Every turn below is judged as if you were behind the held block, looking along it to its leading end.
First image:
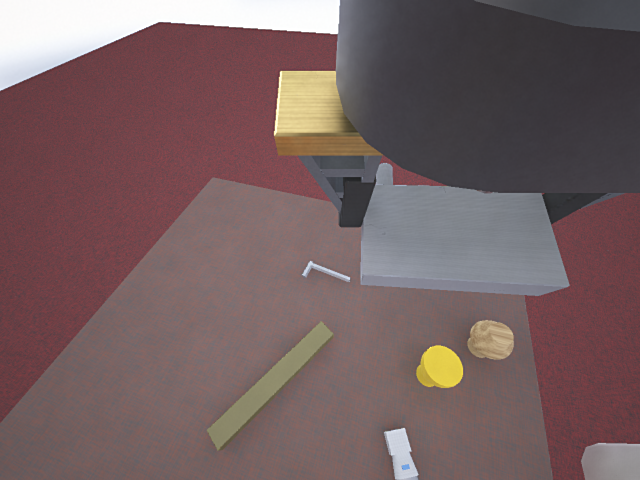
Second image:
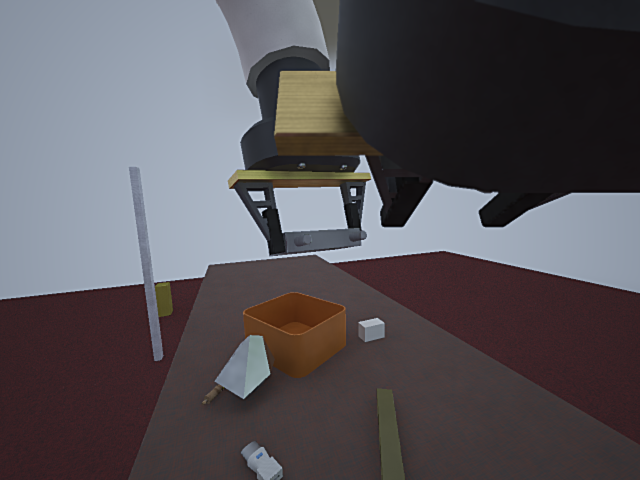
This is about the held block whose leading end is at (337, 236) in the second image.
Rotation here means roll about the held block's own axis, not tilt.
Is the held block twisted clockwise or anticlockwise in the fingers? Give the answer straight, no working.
Anticlockwise
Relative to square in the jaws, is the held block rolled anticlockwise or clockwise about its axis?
Anticlockwise
